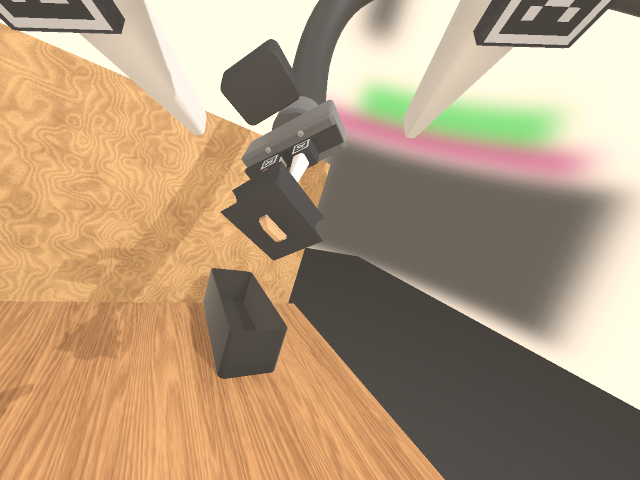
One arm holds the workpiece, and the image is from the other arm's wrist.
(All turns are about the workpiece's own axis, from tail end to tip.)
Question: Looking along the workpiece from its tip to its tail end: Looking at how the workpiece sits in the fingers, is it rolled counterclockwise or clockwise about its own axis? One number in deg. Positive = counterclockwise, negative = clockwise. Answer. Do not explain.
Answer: 5
